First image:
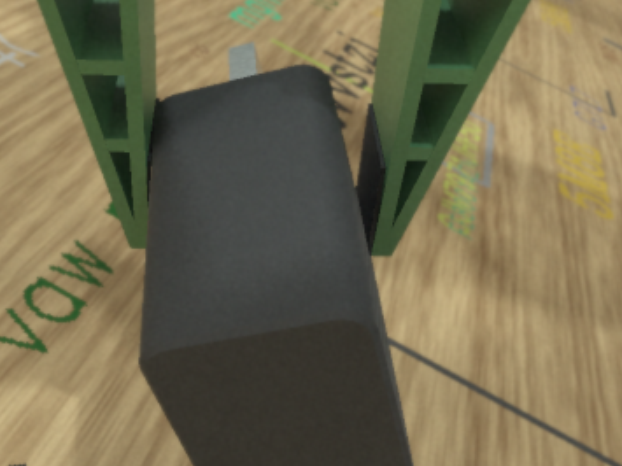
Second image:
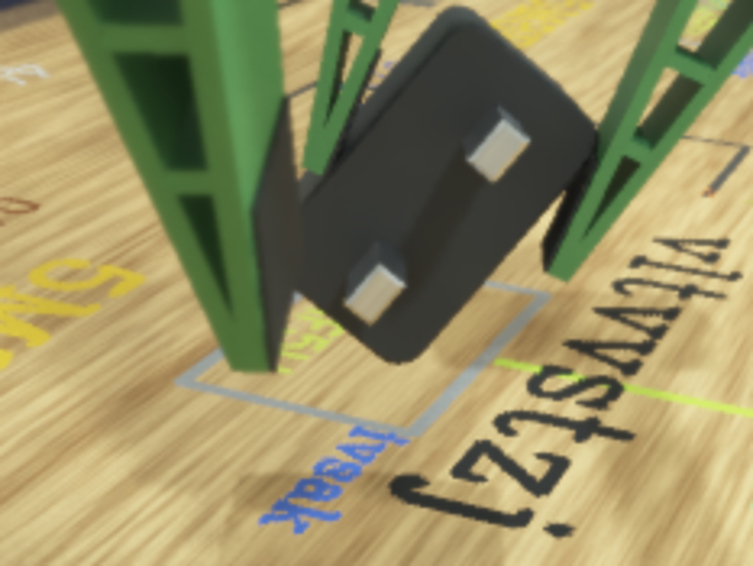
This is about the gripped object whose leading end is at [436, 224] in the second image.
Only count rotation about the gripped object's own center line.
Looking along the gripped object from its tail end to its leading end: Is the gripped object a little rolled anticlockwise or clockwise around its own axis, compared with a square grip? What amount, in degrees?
17° anticlockwise
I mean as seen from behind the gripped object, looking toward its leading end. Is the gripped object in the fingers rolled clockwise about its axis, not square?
No
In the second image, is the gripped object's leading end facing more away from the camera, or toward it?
Toward
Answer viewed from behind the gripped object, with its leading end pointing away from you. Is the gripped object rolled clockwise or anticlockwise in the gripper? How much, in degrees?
17° anticlockwise
